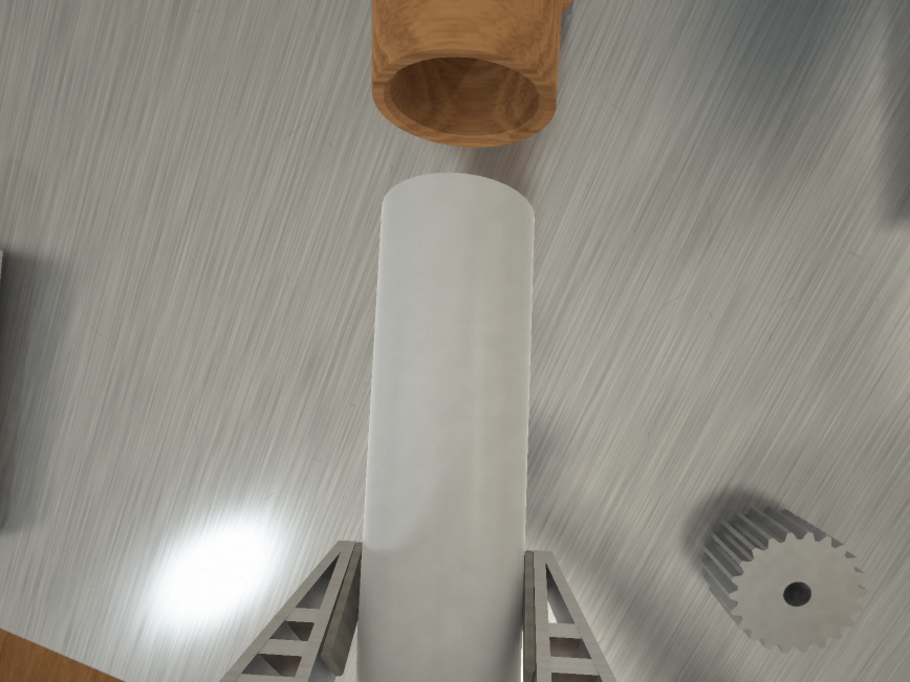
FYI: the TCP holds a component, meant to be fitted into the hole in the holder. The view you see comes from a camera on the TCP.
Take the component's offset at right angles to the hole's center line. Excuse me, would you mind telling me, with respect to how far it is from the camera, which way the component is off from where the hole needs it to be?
Too near the camera
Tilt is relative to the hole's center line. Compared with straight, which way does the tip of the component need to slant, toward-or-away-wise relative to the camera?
Toward the camera
